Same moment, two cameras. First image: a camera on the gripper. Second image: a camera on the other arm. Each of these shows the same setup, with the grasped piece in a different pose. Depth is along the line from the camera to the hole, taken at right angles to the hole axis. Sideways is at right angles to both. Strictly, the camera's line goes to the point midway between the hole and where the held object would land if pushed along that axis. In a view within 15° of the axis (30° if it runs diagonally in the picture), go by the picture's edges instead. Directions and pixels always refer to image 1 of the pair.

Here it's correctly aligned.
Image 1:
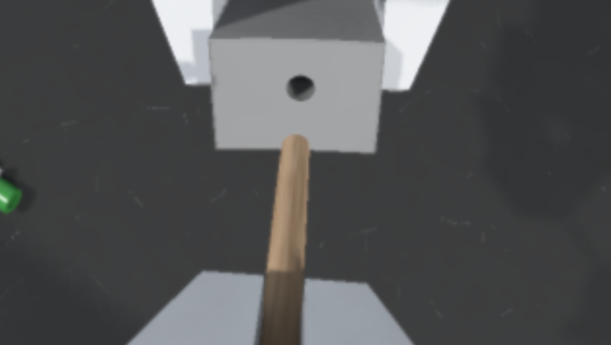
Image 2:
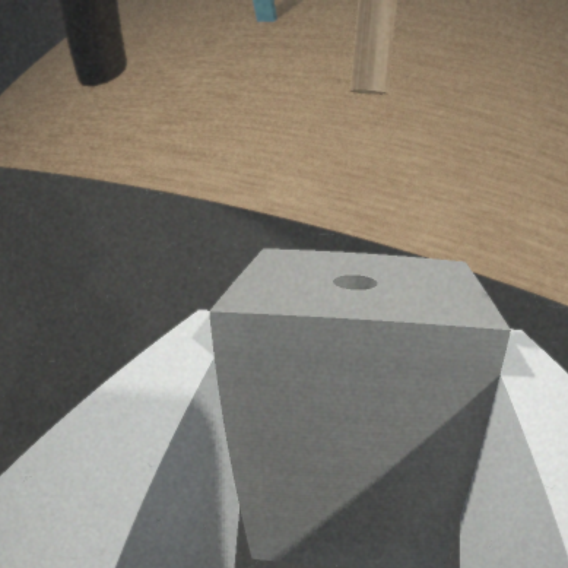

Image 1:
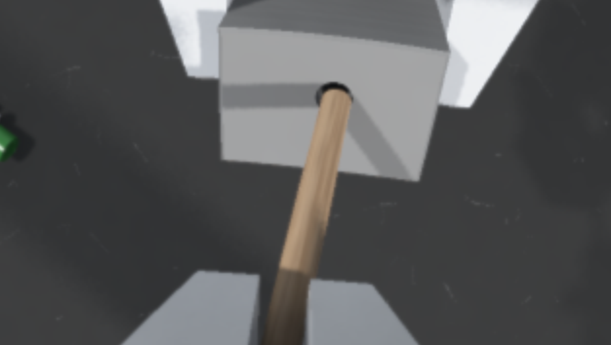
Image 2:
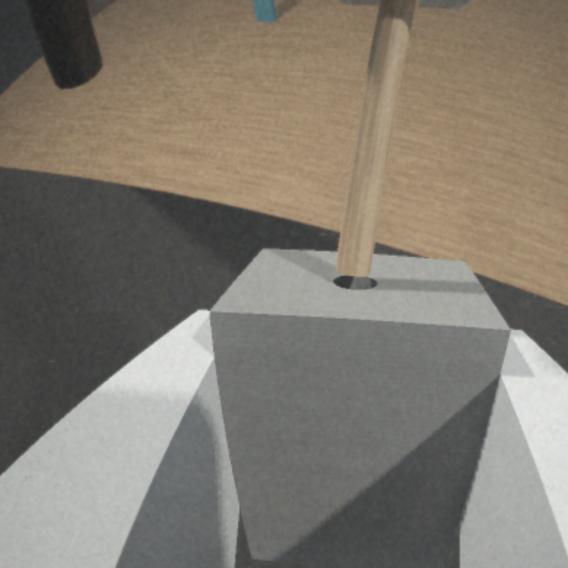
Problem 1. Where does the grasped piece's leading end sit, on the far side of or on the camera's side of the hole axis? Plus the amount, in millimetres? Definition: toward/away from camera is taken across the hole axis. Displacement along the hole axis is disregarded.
0 mm

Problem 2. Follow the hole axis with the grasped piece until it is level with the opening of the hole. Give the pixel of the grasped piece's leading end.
(336, 96)

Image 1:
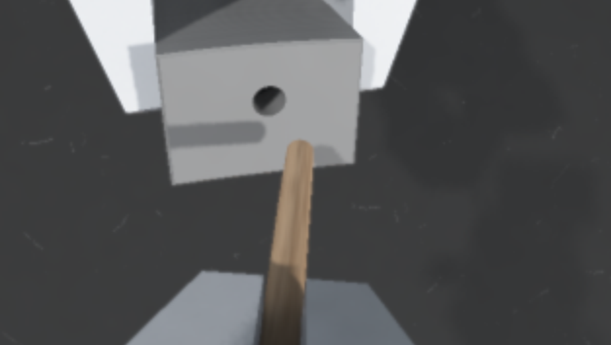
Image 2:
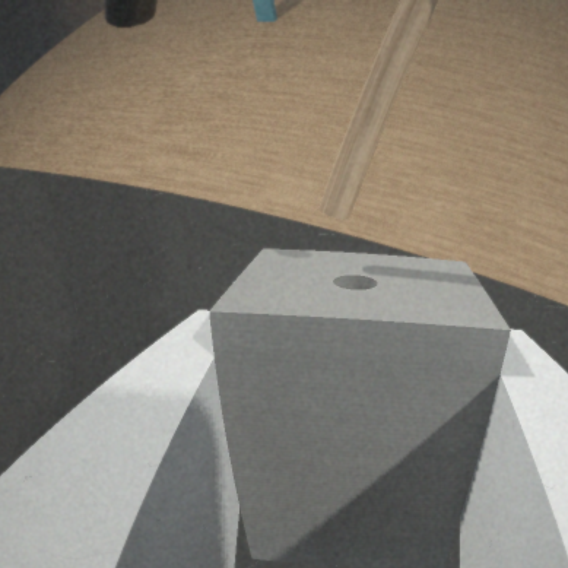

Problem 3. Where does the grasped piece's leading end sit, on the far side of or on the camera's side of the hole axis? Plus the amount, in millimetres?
7 mm to the far side

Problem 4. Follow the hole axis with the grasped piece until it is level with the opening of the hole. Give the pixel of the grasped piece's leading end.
(290, 130)

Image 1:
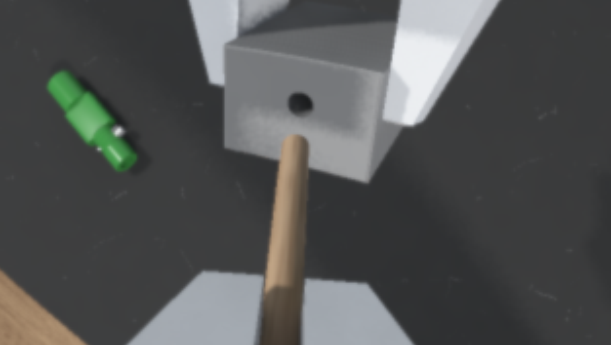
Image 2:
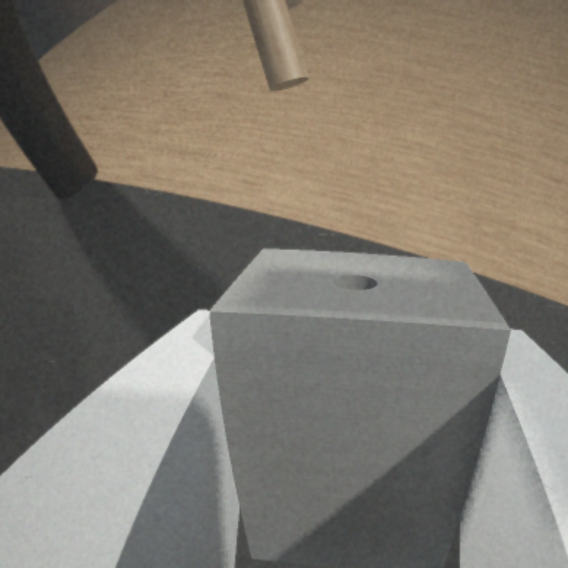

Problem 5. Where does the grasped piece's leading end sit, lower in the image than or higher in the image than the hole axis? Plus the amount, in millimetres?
3 mm higher

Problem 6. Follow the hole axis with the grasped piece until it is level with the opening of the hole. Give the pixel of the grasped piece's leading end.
(342, 96)

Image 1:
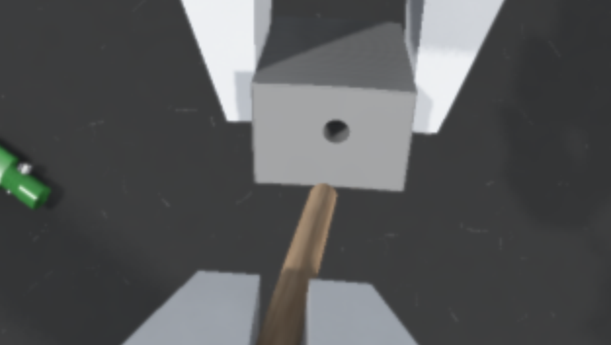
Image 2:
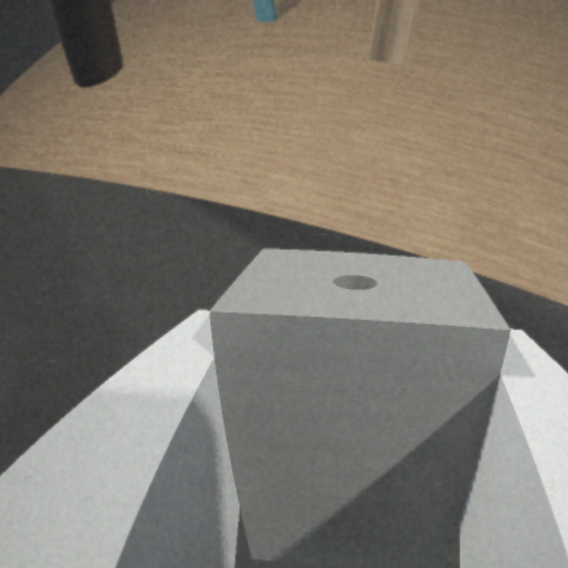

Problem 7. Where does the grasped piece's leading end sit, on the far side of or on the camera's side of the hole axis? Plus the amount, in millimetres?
2 mm to the camera's side

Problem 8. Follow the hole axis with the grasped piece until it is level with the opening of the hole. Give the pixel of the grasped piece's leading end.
(328, 120)

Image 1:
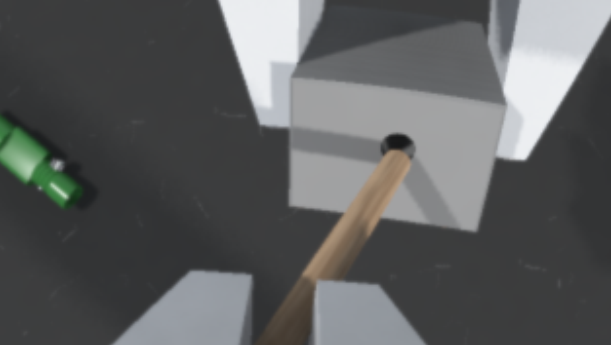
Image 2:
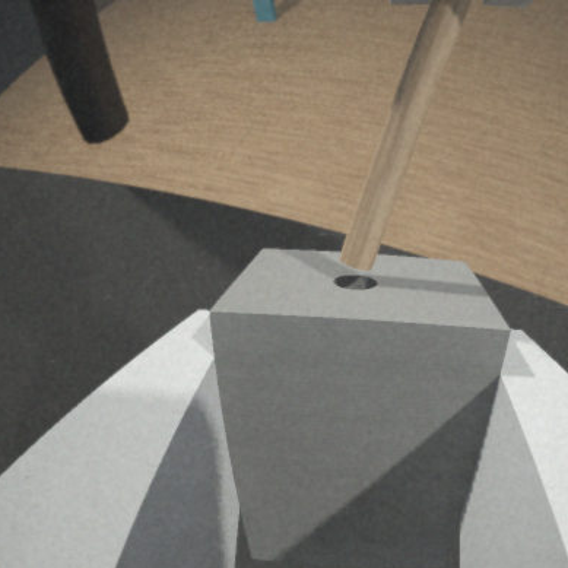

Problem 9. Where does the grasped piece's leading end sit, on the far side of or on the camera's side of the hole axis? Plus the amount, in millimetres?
1 mm to the far side

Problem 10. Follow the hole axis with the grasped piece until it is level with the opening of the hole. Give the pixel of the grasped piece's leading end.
(397, 155)
